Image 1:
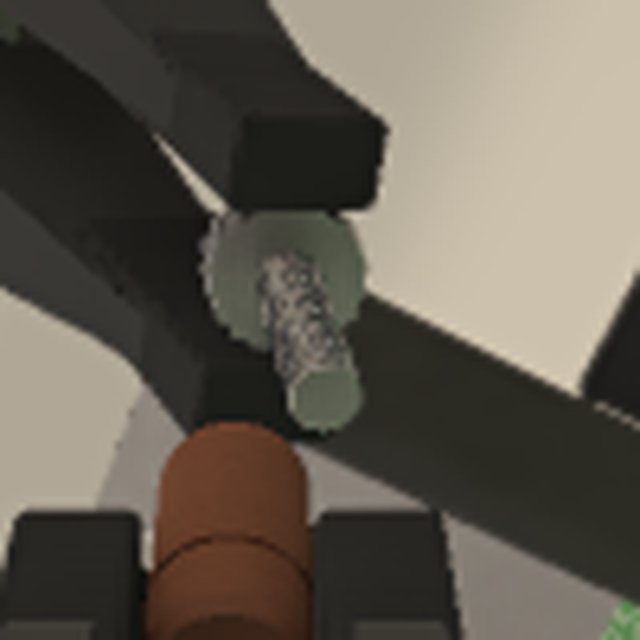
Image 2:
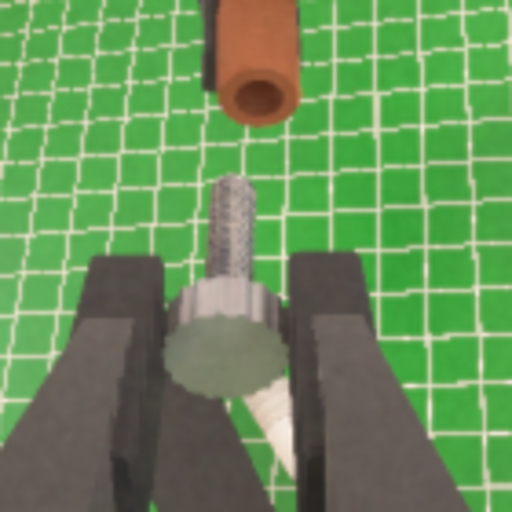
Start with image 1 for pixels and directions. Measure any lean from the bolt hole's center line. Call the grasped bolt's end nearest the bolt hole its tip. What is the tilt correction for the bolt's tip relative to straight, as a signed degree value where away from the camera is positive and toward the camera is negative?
-3°
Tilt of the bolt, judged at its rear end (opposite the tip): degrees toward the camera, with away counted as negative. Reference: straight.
3°
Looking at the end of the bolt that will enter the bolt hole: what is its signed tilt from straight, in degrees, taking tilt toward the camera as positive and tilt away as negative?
-3°
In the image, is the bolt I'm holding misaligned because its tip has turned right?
Yes
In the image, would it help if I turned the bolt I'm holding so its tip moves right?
No
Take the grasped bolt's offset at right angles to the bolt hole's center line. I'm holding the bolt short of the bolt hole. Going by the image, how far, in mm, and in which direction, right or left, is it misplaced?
6.9 mm, right
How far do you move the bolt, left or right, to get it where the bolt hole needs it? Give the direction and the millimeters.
6.9 mm left
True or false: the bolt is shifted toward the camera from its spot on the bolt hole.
True
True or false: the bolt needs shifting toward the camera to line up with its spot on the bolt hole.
False
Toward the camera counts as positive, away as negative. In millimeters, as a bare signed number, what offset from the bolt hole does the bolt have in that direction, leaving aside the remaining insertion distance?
2.5
